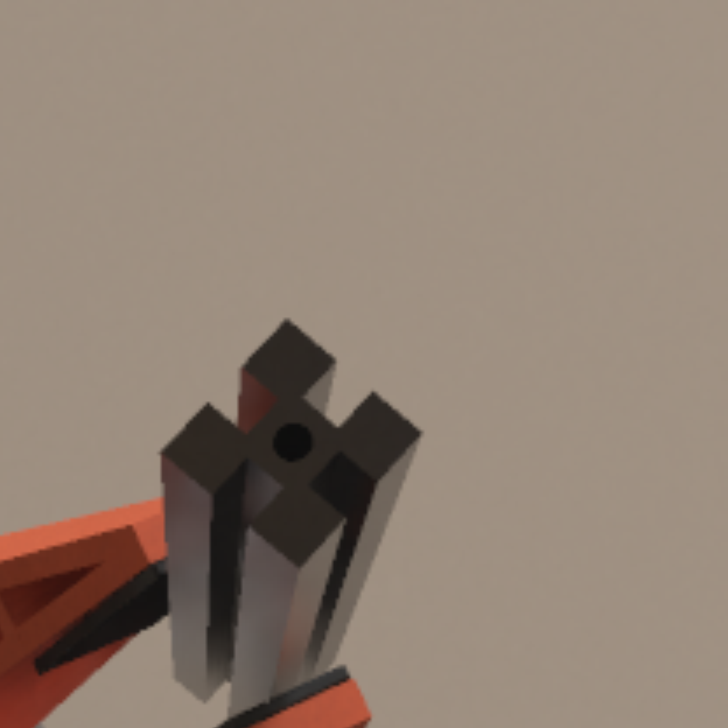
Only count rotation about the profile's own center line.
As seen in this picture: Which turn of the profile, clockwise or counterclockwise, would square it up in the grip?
Clockwise
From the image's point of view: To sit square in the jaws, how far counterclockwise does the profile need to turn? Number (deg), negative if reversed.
-22
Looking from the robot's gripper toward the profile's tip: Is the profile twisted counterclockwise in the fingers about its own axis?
No
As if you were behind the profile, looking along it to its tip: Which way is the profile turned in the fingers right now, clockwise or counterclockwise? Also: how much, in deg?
Clockwise, 22 deg
